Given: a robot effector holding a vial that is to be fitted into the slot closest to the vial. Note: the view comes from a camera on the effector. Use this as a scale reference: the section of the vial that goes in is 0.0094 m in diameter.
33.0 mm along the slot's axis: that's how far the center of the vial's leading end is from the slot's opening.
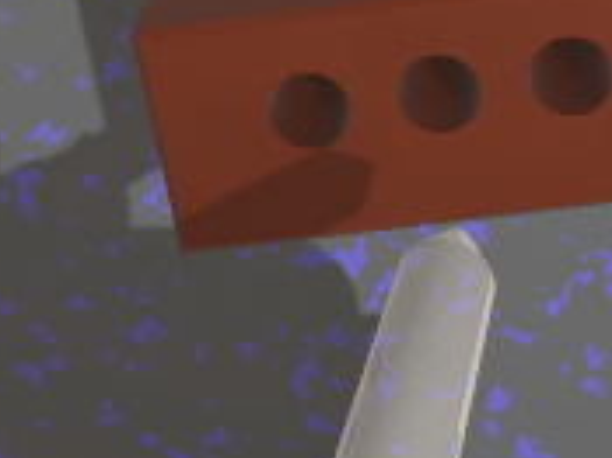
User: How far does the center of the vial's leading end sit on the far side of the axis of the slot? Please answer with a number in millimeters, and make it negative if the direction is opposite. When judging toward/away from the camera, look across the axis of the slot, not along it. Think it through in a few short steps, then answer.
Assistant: Tip at x=457, y=238, slot at x=438, y=94
Gap along the axis ≈ 33.0 mm
Pushed straight in, it lands at x=460, y=96
Its miss has a component of 1.0 px further from the camera
Scale that way ≈ 7.61 px/mm
Offset = 1.0 / 7.61 = 0.1 mm
=> +0.1

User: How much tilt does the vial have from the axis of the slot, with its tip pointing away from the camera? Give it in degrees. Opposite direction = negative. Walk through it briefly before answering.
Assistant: Tip at x=457, y=238
30 mm back along its center line: x=408, y=420
If it were straight, that would be at x=454, y=430
The difference has a component of 4.4 px nearer to the camera
At about 10.59 px/mm, that's 4.4 / 10.59 = 0.4 mm
Its back end leans asin(0.4 / 30) = 1° that way, so its tip points further from the camera
=> +1

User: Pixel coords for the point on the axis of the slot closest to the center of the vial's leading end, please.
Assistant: x=431, y=236
